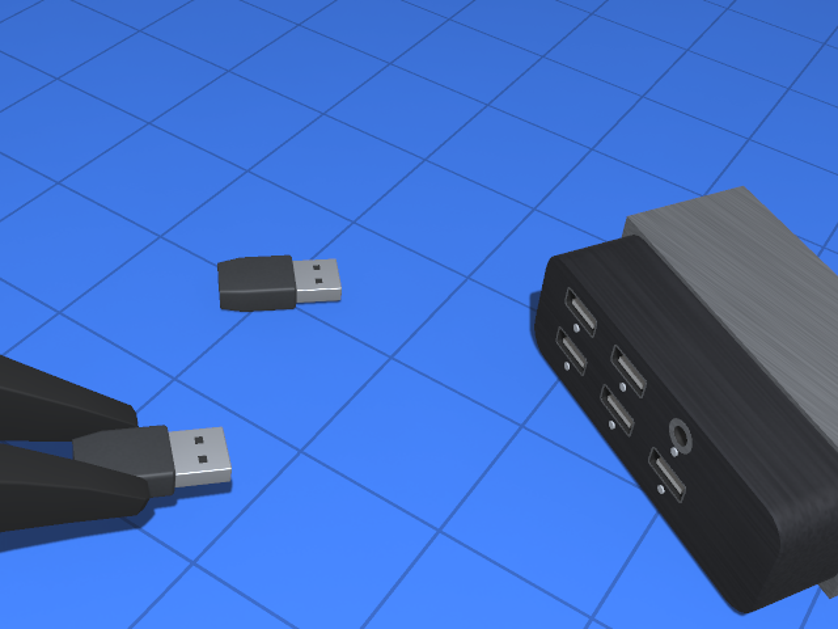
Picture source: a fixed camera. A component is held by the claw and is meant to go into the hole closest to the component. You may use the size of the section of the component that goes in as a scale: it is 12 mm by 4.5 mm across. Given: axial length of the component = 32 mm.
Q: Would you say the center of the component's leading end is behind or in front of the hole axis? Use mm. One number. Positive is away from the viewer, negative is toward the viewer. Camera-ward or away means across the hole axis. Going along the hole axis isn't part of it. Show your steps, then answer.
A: Leading end at (226, 453), hole at (571, 351)
Gap along the axis ≈ 89.2 mm
Pushed straight in, it lands at (576, 347)
Its miss has a component of 6.3 px toward the viewer
Scale that way ≈ 1.95 px/mm
Offset = 6.3 / 1.95 = 3.2 mm
=> -3.2
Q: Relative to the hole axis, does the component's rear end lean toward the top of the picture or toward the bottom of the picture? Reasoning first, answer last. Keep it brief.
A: Leading end at (226, 453)
20 mm back along its center line: (132, 463)
If it were straight, that would be at (135, 481)
The difference has a component of 18.1 px toward the top of the picture
At about 4.77 px/mm, that's 18.1 / 4.77 = 3.8 mm
Its rear end leans asin(3.8 / 20) = 11° that way, so its leading end points toward the bottom of the picture
=> up
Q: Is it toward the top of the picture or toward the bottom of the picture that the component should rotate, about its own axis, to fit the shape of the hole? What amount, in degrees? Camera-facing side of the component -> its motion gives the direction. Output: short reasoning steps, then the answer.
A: Across its leading end, its midline runs from (222, 432) to (231, 475)
Matched to the hole, that would run from (222, 433) to (231, 474)
So it's rolled about 2° toward the bottom of the picture
=> up, 2°
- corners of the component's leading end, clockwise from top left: (222, 425), (232, 468), (230, 482), (221, 439)
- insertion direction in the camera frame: [0.90, -0.25, 0.37]
